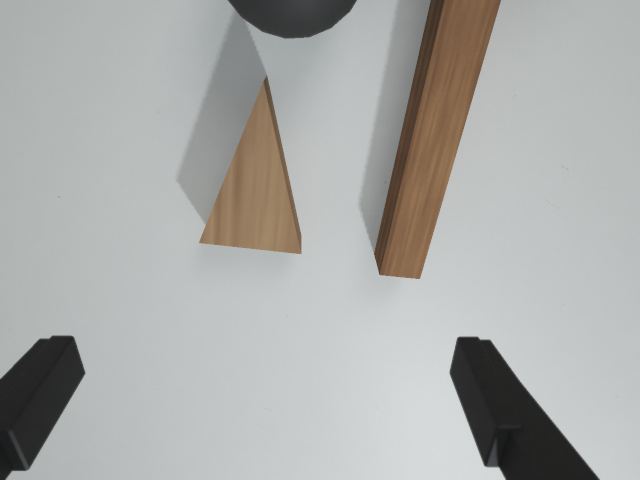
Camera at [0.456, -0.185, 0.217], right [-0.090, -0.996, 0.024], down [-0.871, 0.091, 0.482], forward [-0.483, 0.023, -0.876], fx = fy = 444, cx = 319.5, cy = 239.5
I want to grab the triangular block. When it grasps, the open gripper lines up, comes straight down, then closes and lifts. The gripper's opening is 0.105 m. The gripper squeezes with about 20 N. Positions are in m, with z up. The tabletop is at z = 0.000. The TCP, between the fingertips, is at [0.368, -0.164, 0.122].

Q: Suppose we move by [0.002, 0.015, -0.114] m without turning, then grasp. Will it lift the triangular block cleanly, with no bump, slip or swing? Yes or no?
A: Yes

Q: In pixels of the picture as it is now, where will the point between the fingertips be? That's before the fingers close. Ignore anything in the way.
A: [256, 195]
